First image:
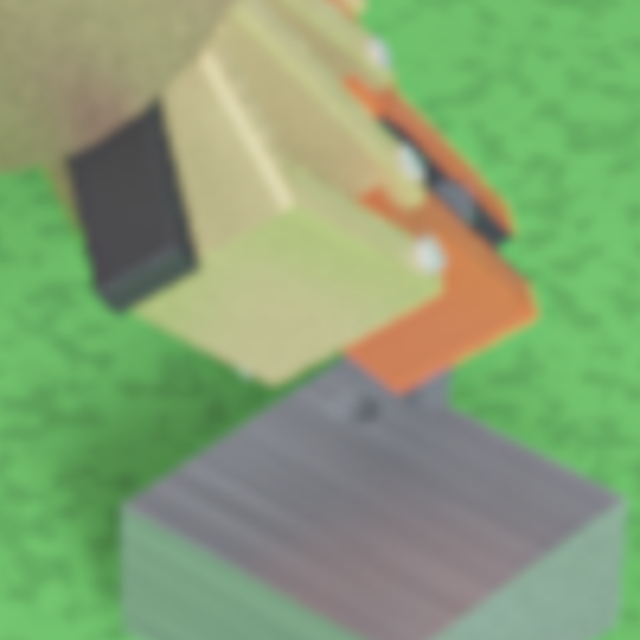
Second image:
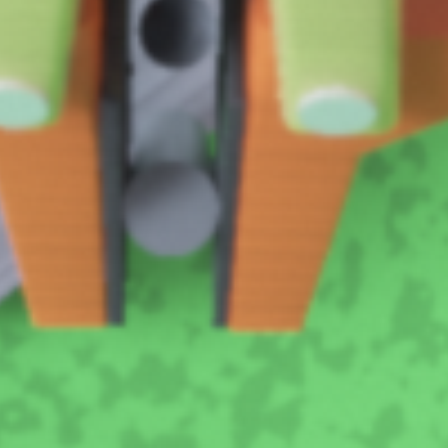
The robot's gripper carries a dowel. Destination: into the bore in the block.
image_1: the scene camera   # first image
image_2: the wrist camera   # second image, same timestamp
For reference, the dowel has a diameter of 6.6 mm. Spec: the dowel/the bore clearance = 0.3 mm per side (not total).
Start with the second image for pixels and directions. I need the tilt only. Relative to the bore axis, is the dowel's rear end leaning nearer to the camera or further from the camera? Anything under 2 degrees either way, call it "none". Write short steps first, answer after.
Tip at (172, 146)
30 mm back along its center line: (171, 189)
If it were straight, that would be at (276, 196)
The difference has a component of 96.3 px nearer to the camera
At about 12.84 px/mm, that's 96.3 / 12.84 = 7.5 mm
Its rear end leans asin(7.5 / 30) = 14° that way, so its tip points further from the camera
So: Nearer
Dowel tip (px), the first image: (427, 391)
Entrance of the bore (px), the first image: (355, 408)
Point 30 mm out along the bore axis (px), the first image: (360, 230)
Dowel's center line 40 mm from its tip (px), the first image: (449, 202)
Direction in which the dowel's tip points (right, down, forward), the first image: [-0.05, 0.59, 0.81]
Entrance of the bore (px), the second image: (176, 29)
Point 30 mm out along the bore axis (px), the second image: (281, 57)
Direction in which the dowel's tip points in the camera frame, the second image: [0.02, -0.19, 0.98]
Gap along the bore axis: 2.2 mm
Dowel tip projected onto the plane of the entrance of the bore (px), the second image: (166, 143)
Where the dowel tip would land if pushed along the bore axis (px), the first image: (427, 403)
